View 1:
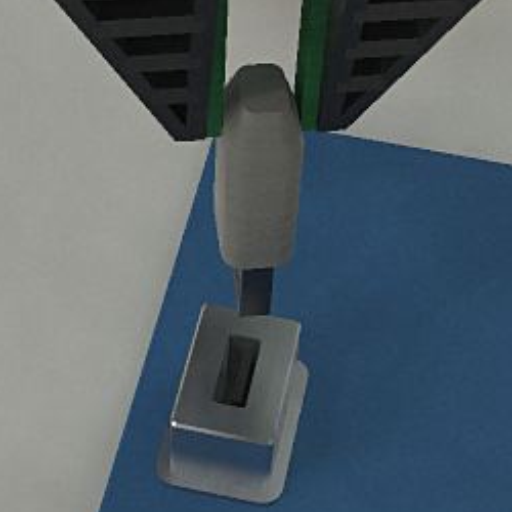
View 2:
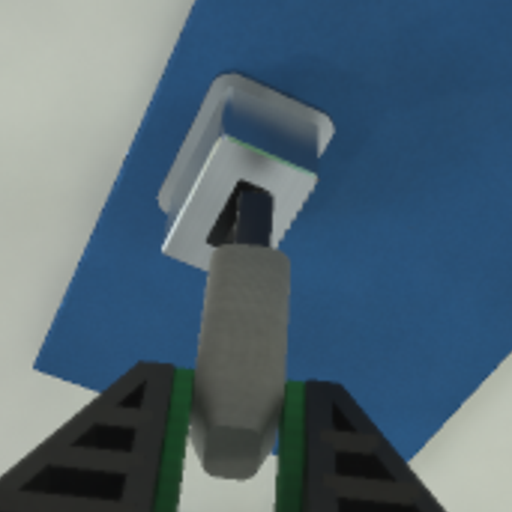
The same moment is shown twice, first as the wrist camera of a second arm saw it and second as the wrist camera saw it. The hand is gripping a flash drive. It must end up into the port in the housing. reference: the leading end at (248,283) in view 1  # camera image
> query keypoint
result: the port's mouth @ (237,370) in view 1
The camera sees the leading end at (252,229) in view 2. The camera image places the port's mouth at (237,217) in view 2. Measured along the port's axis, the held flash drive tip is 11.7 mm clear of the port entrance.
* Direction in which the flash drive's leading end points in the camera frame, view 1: [-0.02, 0.64, 0.77]
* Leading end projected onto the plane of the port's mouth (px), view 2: (256,179)
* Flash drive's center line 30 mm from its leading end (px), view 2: (237,389)
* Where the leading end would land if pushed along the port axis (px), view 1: (245,331)
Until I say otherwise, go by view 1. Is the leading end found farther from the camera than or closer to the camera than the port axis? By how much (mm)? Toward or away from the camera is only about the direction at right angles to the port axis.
Farther, 7 mm
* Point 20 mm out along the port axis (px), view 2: (227,308)
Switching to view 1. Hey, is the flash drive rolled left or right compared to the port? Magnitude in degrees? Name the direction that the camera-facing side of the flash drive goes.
Right, 19°
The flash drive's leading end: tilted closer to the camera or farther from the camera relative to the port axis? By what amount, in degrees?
0°
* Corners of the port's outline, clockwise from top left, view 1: (229,333), (262,340), (245,408), (211,401)
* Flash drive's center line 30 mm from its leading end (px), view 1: (259,141)
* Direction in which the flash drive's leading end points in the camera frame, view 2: [0.07, -0.76, 0.65]
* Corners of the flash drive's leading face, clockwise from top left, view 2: (239,189), (274,193), (264,267), (231,263)
